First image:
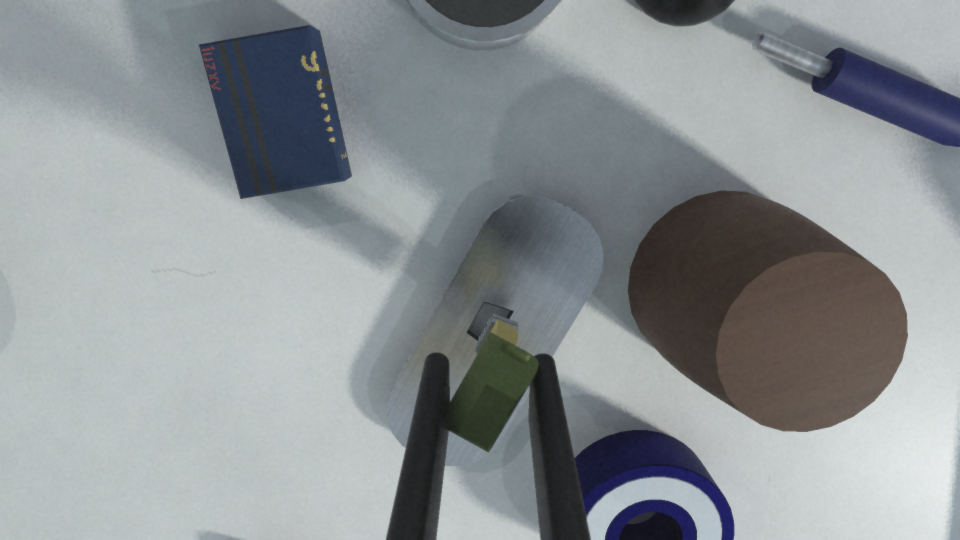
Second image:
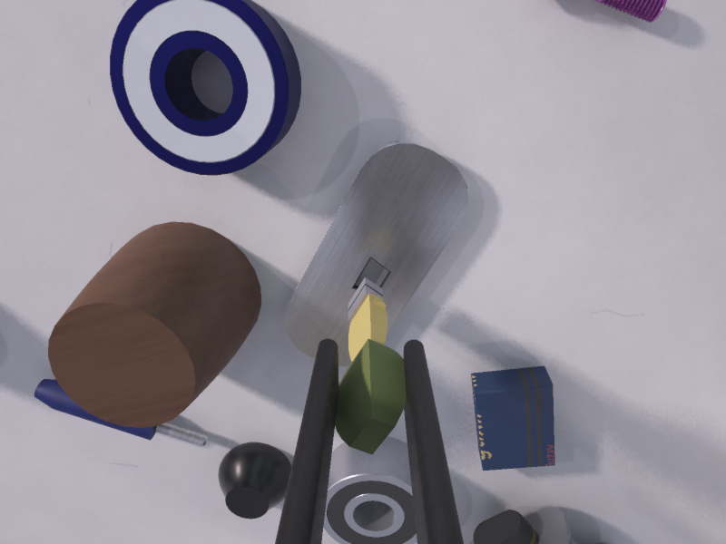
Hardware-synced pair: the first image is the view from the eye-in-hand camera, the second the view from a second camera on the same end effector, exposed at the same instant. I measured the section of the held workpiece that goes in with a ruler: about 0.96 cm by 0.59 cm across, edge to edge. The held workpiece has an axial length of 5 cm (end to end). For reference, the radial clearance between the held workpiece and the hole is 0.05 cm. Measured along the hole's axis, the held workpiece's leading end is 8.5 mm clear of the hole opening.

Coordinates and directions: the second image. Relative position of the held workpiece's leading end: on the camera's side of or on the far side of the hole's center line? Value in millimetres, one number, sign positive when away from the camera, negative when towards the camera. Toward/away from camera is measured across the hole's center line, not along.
+1

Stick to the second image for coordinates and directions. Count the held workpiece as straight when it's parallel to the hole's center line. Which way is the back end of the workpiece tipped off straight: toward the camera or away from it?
The back end is tipped away from the camera.

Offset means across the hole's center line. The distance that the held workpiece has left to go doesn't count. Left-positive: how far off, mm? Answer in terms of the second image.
1 mm

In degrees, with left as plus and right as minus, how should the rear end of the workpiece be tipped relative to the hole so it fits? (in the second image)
+5.4°
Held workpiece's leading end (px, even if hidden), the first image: [496, 333]
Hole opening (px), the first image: [488, 324]
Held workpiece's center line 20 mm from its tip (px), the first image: [493, 358]
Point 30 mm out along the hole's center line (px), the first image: [495, 376]
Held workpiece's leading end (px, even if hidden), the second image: [365, 293]
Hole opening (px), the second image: [372, 278]
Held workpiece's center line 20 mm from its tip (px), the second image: [367, 339]
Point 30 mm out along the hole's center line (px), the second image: [366, 331]
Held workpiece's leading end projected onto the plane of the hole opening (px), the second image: [367, 280]
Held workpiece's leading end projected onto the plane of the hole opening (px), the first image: [494, 321]

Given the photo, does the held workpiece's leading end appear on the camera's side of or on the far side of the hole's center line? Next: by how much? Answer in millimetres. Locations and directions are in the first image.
1 mm to the camera's side
